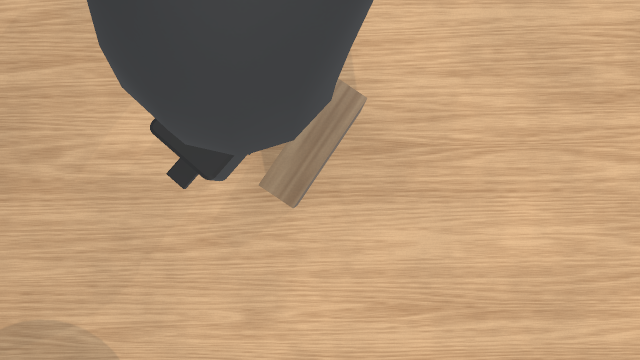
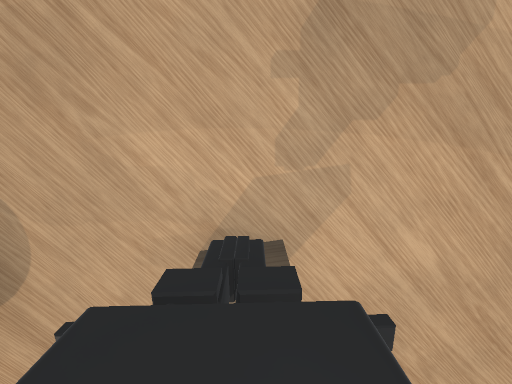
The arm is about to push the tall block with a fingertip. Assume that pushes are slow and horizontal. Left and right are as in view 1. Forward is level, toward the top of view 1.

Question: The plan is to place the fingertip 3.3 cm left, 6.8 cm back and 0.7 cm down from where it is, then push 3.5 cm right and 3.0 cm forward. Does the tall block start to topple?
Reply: No
